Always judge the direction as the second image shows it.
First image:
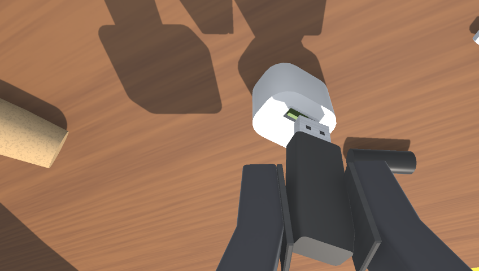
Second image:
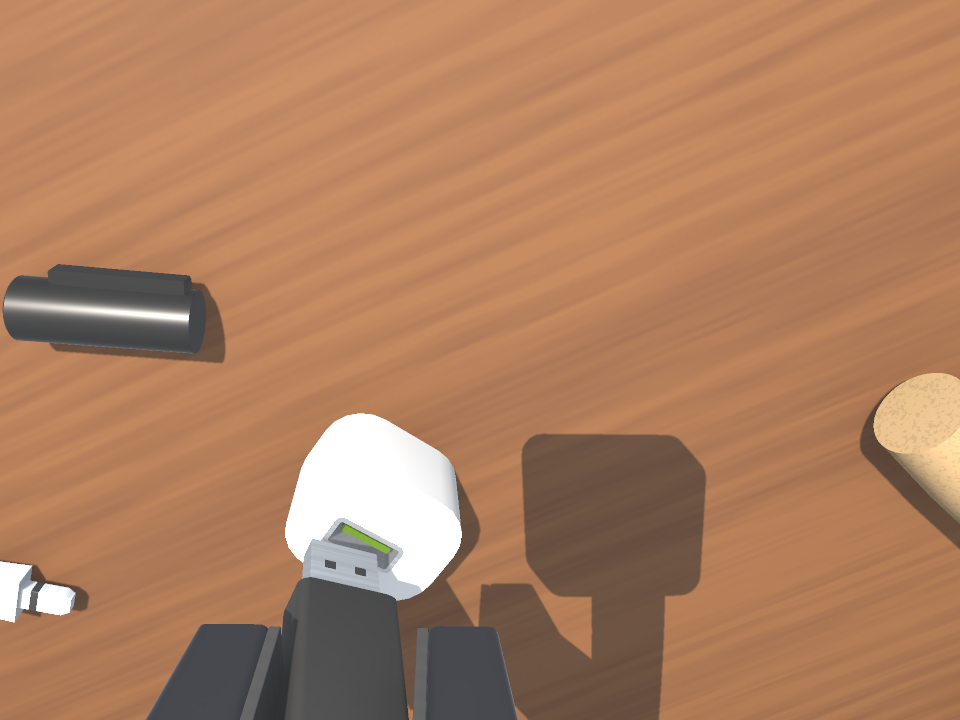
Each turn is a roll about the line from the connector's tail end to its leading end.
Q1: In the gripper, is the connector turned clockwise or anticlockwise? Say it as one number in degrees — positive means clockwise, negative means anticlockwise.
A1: 23
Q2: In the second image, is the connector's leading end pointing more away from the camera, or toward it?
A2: Away
